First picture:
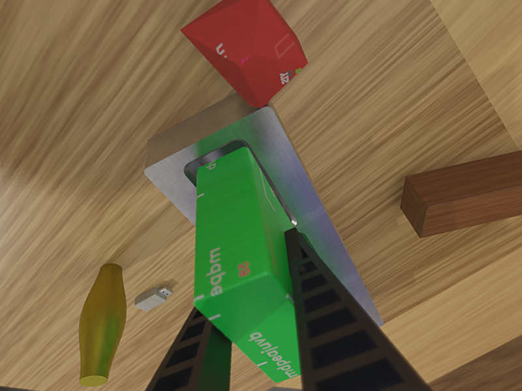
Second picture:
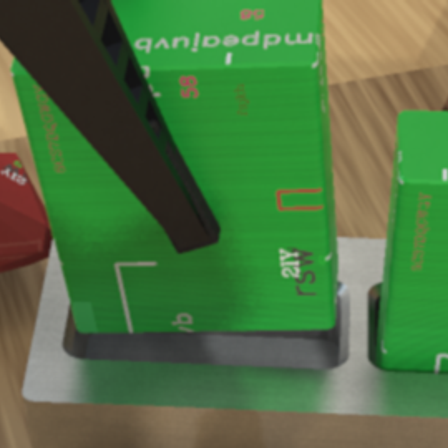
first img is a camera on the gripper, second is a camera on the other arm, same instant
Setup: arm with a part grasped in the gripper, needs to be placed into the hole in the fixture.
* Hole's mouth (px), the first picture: (245, 199)
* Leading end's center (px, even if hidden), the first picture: (251, 204)
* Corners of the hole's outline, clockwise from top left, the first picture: (185, 168), (240, 140), (294, 224), (249, 244)
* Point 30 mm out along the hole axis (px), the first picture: (256, 248)
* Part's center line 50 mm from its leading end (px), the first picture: (265, 292)
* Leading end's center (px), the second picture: (209, 296)
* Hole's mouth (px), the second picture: (208, 317)
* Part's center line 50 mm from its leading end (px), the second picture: (180, 108)
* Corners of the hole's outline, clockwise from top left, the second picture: (83, 274), (341, 284), (340, 363), (69, 352)
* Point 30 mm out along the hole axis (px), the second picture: (205, 213)
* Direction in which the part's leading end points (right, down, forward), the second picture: [0.07, 0.60, 0.80]
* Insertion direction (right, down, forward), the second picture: [-0.03, 0.60, 0.80]
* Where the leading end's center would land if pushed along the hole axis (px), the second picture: (209, 311)
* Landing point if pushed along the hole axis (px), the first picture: (249, 197)
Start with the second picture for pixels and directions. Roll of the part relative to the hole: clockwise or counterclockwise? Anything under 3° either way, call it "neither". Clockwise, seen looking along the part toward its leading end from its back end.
neither
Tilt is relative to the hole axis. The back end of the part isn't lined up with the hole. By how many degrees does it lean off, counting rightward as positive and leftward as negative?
-6°
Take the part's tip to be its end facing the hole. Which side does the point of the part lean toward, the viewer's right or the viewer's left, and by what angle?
The viewer's right, 6°
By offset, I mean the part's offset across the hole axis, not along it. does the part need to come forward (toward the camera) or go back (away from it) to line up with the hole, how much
forward, 2 mm
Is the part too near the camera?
No
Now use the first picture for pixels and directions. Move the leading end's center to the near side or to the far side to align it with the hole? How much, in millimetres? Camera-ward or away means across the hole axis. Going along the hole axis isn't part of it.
Far side, 1 mm
